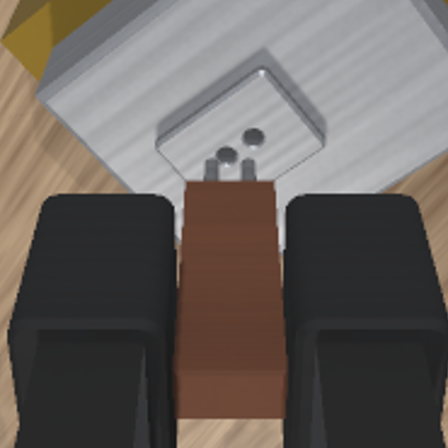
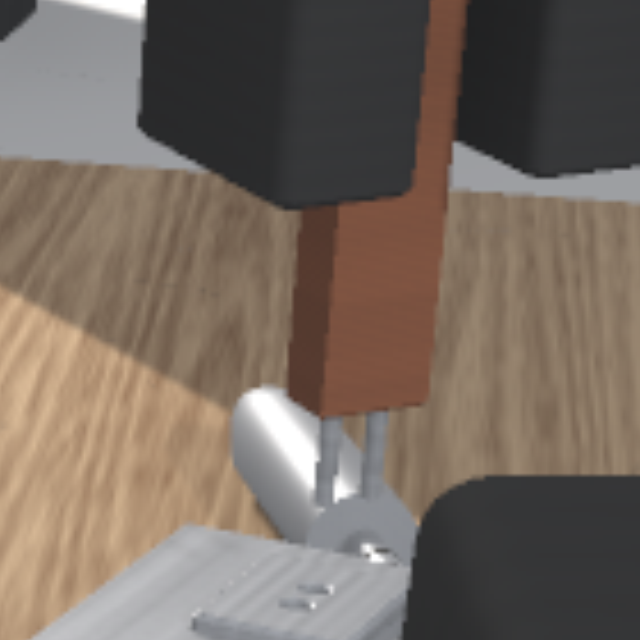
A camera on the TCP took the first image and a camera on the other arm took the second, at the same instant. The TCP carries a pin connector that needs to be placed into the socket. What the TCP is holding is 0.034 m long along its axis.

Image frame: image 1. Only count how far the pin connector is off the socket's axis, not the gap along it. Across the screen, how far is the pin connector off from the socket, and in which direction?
1 mm to the left
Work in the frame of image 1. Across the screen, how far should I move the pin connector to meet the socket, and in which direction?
1 mm to the right
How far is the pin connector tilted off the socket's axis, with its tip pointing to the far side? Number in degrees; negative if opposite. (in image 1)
2
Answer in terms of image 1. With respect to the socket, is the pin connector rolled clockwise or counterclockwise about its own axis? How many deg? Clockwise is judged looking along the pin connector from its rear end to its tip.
clockwise, 39°
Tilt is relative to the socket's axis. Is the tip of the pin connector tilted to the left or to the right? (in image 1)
The tip is tilted to the left.
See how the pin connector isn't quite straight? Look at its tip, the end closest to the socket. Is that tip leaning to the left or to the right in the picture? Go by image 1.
Left
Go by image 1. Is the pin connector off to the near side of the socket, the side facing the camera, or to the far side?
near
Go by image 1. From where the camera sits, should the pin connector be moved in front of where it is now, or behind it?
behind
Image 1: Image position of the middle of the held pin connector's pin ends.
(230, 164)
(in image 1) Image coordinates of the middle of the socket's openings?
(240, 147)
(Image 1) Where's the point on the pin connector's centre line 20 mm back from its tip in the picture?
(230, 283)
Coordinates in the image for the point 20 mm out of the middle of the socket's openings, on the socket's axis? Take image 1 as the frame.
(234, 260)
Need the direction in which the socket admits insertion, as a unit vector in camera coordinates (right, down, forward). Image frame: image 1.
[0.03, -0.59, 0.81]
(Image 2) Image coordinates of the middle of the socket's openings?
(306, 596)
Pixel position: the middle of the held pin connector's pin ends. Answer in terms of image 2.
(346, 499)
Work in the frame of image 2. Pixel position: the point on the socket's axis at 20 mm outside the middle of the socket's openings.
(334, 309)
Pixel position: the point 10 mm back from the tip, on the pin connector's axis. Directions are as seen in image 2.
(359, 356)
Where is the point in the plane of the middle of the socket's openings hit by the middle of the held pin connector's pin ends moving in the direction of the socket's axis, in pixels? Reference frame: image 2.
(335, 607)
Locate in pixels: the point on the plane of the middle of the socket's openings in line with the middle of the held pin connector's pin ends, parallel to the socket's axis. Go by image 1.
(232, 125)
